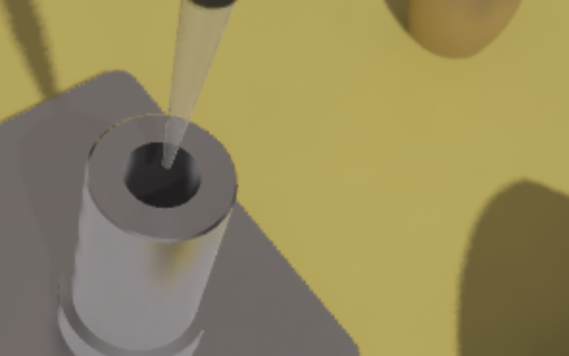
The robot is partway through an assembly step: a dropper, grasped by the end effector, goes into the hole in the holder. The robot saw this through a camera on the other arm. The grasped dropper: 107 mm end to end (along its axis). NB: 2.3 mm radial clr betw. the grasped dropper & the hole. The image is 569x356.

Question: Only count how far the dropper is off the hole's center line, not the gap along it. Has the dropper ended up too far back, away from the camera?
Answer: Yes
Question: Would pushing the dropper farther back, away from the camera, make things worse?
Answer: Yes
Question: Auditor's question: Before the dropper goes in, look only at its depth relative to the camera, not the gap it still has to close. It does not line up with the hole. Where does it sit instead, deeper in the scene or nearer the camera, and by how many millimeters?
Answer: Deeper in the scene, 0.7 mm
